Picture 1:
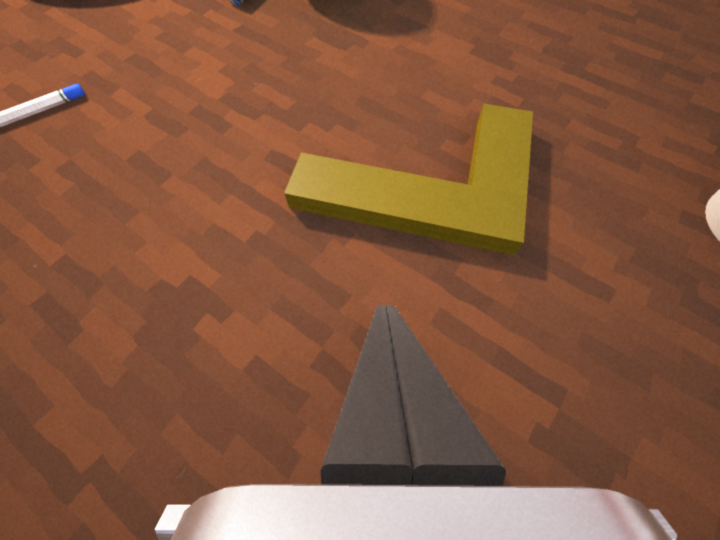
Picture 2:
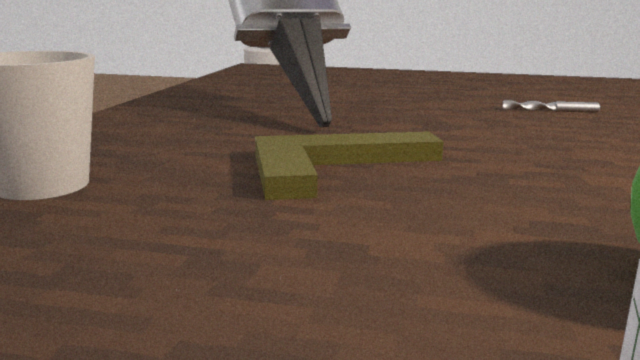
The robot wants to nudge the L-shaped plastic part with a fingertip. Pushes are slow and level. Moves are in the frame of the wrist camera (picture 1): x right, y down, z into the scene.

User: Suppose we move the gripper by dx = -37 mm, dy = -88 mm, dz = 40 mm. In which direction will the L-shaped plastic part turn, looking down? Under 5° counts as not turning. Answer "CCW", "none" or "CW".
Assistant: CW

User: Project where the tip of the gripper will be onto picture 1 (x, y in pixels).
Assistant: (317, 155)

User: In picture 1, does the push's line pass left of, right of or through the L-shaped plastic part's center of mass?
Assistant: Left of it
